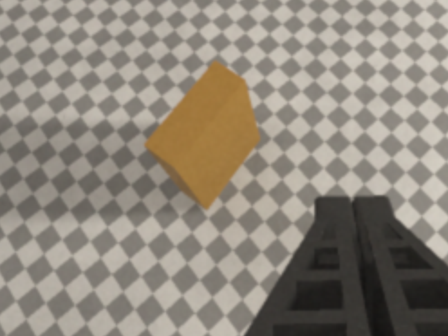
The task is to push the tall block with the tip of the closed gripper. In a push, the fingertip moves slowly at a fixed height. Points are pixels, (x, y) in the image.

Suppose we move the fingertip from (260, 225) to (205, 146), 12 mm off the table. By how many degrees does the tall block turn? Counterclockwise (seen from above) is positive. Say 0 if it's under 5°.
-55
